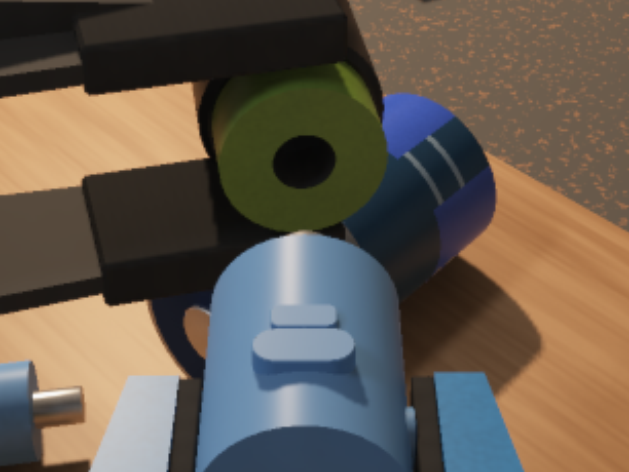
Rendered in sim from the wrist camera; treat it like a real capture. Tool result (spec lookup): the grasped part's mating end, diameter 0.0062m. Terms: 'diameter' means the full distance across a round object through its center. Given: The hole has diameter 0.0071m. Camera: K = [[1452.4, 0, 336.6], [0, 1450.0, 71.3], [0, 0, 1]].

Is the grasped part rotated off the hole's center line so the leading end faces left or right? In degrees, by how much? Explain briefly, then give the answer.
Leading end at [305, 256]
20 mm back along its center line: [304, 405]
If it were straight, that would be at [341, 403]
The difference has a component of 36.1 px left
At about 12.42 px/mm, that's 36.1 / 12.42 = 2.9 mm
Its tail end leans asin(2.9 / 20) = 8° that way, so its leading end points right
=> 8° right
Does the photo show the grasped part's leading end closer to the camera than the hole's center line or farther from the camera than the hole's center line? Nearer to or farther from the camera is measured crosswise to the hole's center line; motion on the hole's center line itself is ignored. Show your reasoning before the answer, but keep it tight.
Leading end at [305, 256], hole at [304, 162]
Gap along the axis ≈ 25.8 mm
Pushed straight in, it lands at [270, 114]
Its miss has a component of 54.2 px closer to the camera
Scale that way ≈ 7.7 px/mm
Offset = 54.2 / 7.7 = 7.0 mm
=> closer
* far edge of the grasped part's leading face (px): [312, 282]
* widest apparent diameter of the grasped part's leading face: 67 px
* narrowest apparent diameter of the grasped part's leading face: 54 px
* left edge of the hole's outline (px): [273, 170]
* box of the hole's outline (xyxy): [272, 134, 335, 188]
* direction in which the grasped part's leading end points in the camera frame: [-0.02, -0.49, 0.87]
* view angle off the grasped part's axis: 37°
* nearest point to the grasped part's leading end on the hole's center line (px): [343, 307]
